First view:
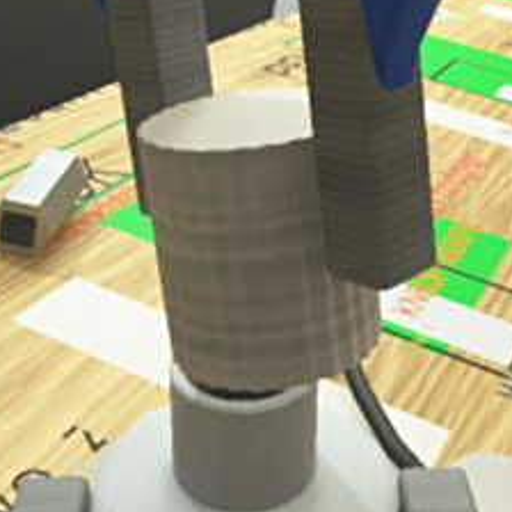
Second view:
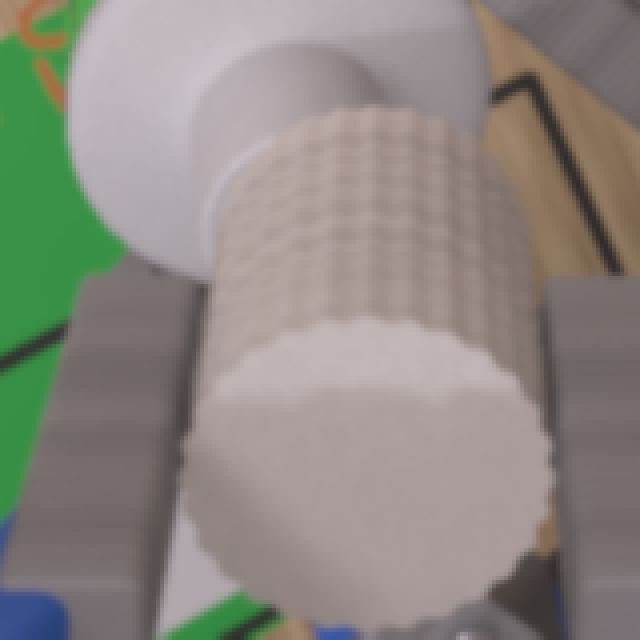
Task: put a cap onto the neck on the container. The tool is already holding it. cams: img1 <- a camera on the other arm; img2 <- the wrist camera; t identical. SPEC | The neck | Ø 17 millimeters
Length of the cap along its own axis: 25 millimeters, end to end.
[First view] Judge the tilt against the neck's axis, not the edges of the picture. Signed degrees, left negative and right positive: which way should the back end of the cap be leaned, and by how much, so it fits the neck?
+7°

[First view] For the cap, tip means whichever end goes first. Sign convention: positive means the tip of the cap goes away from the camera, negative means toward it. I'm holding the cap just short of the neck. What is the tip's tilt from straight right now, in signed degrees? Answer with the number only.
-8

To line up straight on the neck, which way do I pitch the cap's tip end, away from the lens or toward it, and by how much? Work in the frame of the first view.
Away from the lens, 8°

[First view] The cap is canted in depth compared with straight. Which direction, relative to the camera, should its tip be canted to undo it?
Away from the camera

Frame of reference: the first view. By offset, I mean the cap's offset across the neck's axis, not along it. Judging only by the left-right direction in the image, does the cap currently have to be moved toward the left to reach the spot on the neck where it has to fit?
Yes

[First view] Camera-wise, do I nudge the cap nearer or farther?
farther
